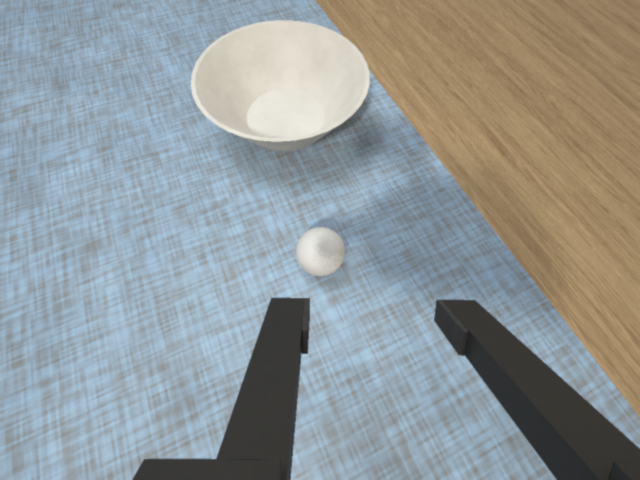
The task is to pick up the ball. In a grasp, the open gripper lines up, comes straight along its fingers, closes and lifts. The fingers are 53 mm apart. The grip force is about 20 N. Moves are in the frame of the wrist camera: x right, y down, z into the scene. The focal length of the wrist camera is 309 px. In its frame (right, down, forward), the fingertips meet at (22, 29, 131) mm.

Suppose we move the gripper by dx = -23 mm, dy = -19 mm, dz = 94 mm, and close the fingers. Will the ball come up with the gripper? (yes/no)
no
